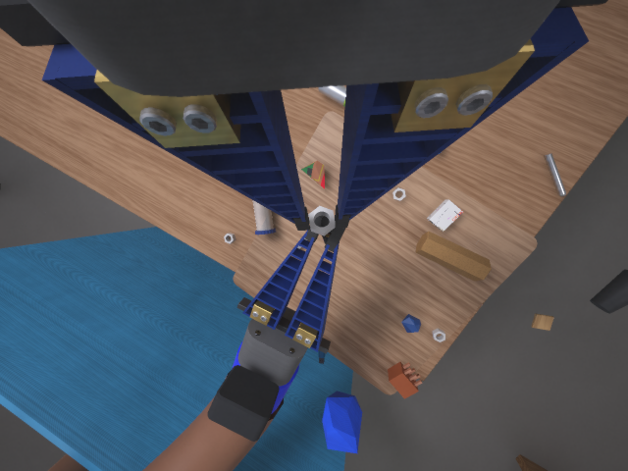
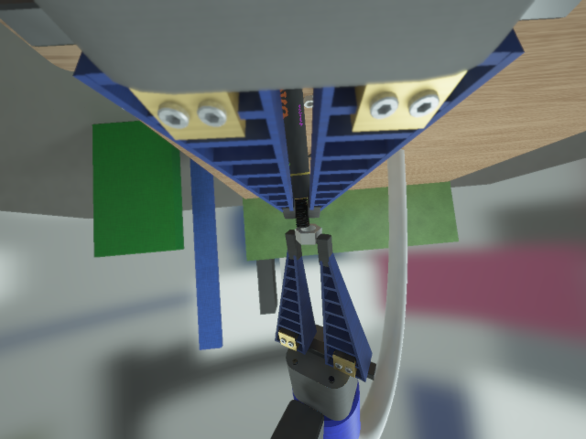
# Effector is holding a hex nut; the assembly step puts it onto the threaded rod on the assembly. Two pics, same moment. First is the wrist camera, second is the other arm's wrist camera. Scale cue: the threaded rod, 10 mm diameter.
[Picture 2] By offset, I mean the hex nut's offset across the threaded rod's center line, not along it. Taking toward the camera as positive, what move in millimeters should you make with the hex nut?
-2.8 mm
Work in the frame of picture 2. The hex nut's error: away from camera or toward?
Toward the camera.
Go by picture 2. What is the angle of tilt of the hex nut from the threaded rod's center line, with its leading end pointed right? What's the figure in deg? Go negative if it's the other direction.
1
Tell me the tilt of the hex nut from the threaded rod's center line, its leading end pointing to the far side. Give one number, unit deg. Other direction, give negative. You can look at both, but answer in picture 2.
-6
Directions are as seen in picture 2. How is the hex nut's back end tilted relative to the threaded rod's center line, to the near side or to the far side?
Far side
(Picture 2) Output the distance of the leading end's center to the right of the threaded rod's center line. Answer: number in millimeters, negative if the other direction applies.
3.4
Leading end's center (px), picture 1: (321, 223)
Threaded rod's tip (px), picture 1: (328, 221)
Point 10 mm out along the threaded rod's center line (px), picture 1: (327, 218)
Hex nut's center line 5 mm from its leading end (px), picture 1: (321, 220)
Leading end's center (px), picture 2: (308, 228)
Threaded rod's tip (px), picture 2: (303, 226)
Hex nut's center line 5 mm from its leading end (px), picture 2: (308, 234)
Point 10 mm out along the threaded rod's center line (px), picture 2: (304, 239)
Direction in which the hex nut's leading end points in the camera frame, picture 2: [-0.08, -0.93, -0.36]
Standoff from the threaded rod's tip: 1.0 mm
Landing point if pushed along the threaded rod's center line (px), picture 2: (308, 226)
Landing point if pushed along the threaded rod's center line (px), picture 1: (321, 223)
